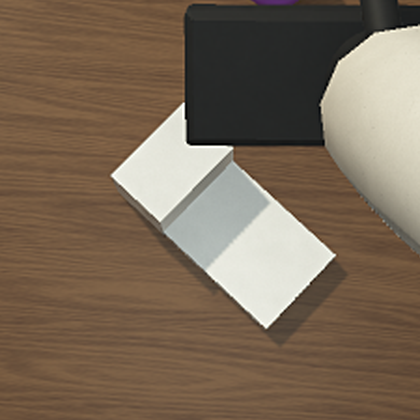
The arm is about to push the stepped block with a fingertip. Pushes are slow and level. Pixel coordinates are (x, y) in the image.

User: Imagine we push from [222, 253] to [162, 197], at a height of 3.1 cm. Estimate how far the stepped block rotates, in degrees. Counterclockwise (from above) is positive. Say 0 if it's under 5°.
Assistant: -17
